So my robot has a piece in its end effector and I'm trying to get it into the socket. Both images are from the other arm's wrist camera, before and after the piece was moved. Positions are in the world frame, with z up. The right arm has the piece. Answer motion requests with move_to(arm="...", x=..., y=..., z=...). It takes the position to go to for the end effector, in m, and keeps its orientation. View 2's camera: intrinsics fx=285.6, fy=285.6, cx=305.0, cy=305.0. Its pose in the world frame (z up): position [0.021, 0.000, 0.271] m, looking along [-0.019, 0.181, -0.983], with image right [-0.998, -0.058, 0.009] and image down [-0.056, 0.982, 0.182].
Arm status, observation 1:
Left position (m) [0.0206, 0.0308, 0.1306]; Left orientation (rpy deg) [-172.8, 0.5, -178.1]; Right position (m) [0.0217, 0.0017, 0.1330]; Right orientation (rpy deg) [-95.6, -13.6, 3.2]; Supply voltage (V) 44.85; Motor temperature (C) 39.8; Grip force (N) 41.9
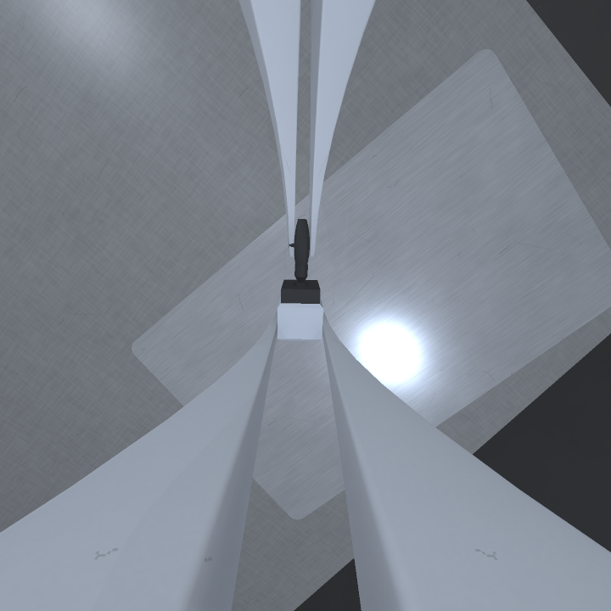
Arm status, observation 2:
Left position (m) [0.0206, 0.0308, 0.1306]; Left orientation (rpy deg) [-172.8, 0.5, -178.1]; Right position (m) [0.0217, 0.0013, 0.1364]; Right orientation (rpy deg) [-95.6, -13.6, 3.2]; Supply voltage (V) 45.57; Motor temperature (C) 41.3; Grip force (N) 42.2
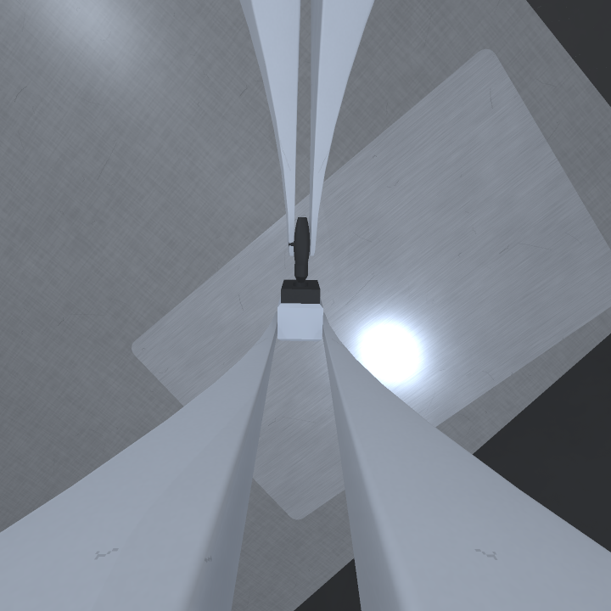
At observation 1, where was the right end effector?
[0.0217, 0.0017, 0.1330]
